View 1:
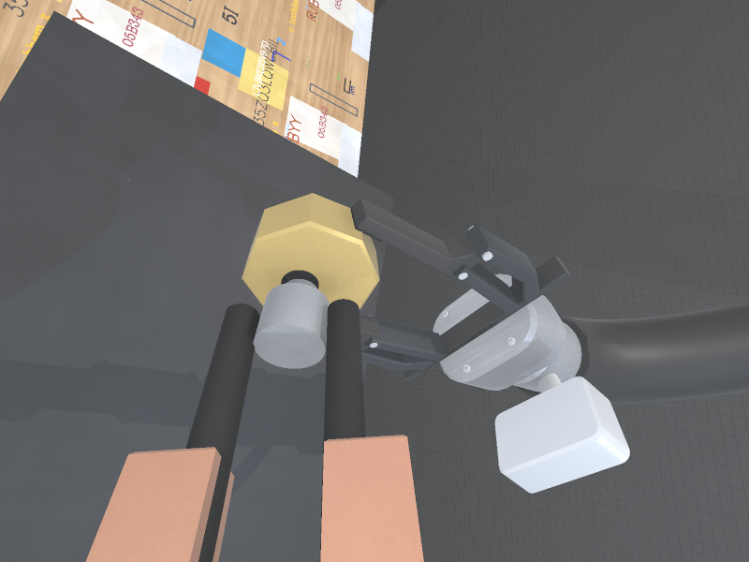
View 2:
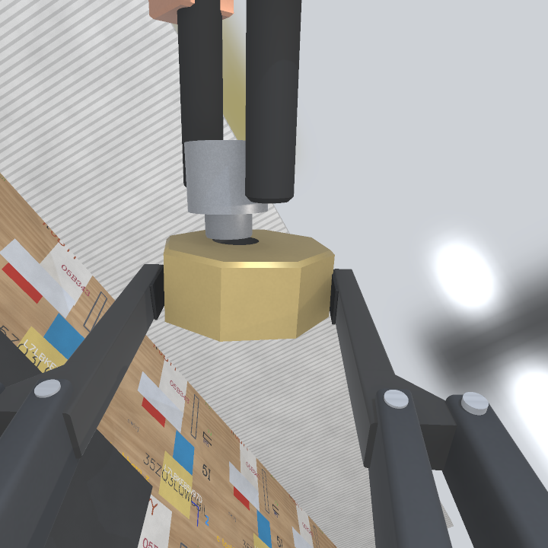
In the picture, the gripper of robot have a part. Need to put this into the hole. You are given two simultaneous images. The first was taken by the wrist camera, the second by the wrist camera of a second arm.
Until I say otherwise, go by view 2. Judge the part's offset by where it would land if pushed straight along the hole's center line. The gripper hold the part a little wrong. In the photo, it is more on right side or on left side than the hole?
Left side
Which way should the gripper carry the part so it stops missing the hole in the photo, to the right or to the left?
It should carry it to the right.
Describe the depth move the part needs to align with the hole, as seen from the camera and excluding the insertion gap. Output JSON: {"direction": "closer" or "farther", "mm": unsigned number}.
{"direction": "farther", "mm": 1.6}
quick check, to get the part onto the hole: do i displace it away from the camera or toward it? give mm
away from the camera, 1.6 mm
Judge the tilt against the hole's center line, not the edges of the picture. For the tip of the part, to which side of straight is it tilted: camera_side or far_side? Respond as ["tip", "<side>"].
["tip", "camera_side"]
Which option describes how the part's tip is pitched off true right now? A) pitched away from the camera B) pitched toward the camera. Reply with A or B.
B
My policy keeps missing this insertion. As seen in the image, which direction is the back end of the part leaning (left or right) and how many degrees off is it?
Left, 3 degrees
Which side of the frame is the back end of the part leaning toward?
Left
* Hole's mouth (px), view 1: [300, 284]
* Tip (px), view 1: [300, 291]
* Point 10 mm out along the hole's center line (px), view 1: [298, 301]
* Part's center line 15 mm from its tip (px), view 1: [295, 318]
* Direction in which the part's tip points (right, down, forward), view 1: [0.00, -0.68, 0.73]
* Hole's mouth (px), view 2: [235, 240]
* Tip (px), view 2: [229, 236]
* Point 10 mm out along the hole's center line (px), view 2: [236, 210]
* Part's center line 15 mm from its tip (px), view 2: [227, 189]
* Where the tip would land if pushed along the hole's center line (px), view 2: [229, 240]
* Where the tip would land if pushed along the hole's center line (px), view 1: [301, 289]
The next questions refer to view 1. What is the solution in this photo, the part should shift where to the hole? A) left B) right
A
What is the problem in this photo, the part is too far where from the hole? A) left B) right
B
